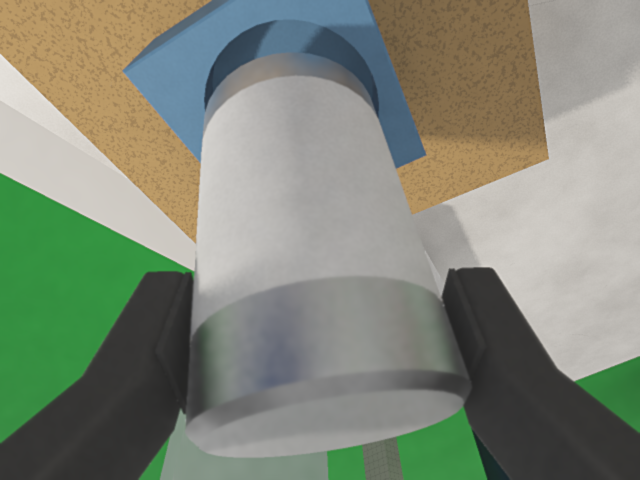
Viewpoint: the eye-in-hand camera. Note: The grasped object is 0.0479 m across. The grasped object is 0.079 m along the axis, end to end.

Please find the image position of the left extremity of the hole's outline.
[204, 110]

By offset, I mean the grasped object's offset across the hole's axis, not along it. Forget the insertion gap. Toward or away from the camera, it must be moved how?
Toward the camera

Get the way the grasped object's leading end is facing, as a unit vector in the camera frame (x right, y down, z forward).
[-0.14, -0.81, 0.57]

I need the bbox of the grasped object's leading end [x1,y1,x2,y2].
[211, 56, 366, 185]

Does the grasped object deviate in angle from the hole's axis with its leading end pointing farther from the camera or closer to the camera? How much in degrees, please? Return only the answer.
12 degrees closer

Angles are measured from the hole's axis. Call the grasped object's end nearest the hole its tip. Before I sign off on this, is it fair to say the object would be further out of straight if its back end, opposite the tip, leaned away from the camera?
Yes

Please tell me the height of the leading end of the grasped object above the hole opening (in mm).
5

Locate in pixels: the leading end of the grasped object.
[291, 131]

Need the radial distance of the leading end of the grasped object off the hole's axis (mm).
2
